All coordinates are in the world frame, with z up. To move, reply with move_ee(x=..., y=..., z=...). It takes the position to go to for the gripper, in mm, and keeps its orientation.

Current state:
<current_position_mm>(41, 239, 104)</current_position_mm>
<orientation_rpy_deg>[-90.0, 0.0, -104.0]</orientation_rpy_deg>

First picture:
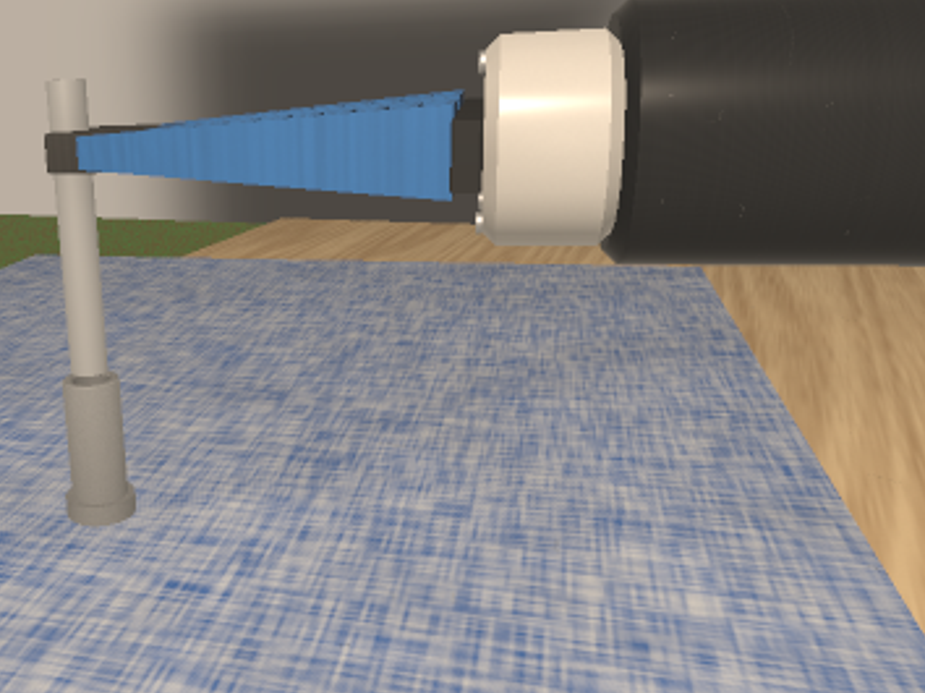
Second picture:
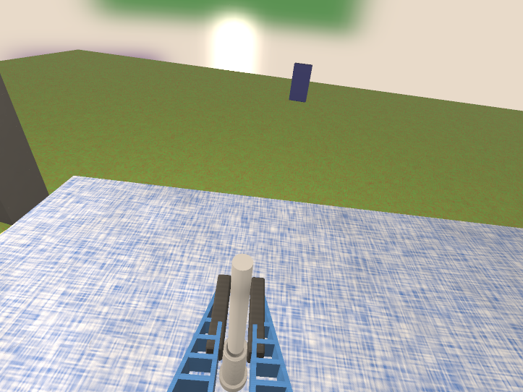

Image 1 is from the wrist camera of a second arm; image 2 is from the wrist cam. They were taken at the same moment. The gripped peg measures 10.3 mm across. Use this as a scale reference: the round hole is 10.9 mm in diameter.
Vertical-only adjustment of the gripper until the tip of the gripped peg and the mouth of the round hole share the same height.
move_ee(x=41, y=239, z=102)
